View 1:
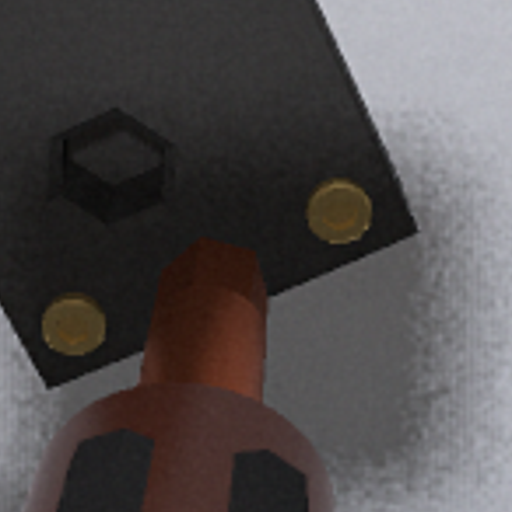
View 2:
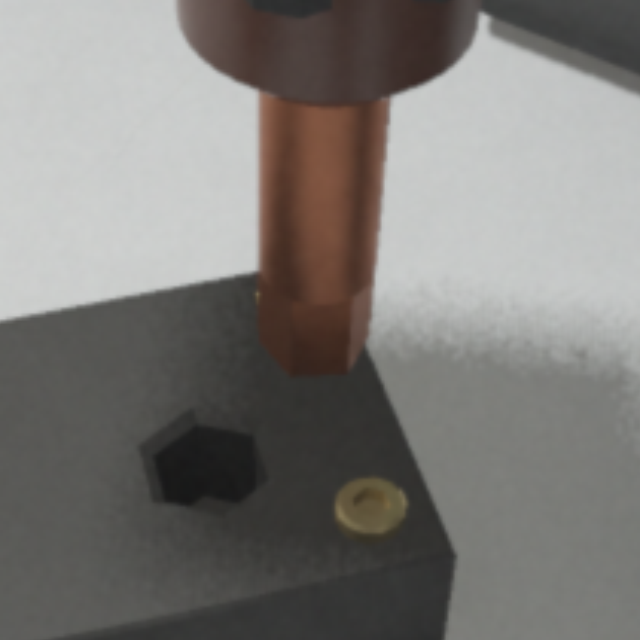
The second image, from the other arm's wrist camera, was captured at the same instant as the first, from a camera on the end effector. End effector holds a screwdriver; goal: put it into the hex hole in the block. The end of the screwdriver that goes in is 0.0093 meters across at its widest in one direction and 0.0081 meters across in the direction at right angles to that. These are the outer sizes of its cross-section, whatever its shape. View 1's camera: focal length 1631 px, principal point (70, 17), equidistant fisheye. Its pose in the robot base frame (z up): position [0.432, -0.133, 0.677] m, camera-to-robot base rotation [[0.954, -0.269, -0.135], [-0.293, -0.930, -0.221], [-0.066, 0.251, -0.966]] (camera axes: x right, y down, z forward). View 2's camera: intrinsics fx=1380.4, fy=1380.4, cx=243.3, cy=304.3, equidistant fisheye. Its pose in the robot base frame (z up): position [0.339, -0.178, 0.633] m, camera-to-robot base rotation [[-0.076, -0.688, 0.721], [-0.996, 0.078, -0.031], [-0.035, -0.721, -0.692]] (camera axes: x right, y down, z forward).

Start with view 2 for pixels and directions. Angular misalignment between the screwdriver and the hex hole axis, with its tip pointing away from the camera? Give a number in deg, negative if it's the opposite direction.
4.9
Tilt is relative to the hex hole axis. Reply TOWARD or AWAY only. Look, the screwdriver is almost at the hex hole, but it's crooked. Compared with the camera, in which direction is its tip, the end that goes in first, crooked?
AWAY
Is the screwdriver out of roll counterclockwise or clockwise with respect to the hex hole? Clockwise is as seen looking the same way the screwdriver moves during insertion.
Counterclockwise
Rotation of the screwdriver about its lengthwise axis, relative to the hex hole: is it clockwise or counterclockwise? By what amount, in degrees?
19.7° counterclockwise
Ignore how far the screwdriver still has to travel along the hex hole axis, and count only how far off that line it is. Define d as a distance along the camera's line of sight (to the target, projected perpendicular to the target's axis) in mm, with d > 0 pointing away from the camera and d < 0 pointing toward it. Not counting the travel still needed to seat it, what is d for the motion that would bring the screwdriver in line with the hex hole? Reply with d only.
-7
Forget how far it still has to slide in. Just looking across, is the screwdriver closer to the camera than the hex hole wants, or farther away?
farther away
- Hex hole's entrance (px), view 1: (111, 175)
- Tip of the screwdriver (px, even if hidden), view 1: (215, 282)
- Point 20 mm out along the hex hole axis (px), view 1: (100, 266)
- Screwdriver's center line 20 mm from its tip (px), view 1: (198, 401)
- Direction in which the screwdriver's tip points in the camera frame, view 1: [0.14, -0.29, 0.95]
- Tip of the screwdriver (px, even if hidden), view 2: (314, 342)
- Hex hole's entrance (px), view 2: (209, 460)
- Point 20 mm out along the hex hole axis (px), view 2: (195, 284)
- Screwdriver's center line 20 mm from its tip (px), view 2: (321, 166)
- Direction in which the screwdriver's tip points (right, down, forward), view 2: [0.01, 0.66, 0.75]
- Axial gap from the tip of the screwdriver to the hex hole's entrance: 6 mm
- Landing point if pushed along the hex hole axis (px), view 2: (313, 393)
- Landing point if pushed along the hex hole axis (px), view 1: (214, 253)
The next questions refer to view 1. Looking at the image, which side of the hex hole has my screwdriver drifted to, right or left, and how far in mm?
Right, 9 mm
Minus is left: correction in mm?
-9 mm
